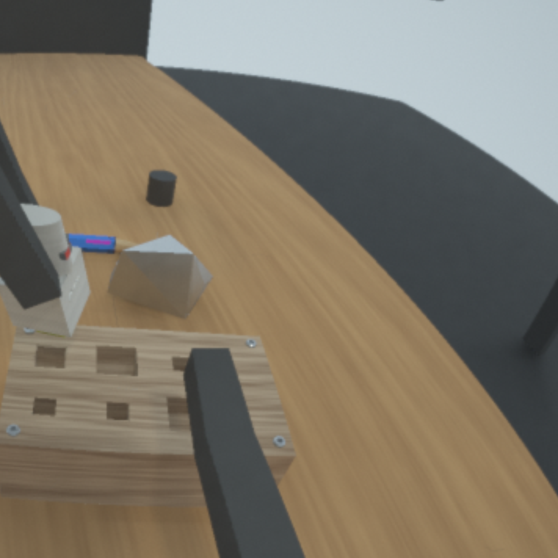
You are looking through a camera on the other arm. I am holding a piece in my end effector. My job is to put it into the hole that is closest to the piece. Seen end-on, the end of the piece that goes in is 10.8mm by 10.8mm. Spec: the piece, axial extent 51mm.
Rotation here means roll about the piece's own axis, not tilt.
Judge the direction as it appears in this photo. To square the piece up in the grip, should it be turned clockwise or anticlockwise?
Anticlockwise

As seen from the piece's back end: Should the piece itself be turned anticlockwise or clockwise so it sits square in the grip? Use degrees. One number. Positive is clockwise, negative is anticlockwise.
-29

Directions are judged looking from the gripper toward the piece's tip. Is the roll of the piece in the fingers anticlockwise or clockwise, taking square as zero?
Clockwise

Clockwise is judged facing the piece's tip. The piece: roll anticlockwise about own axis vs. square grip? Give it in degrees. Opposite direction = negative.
29
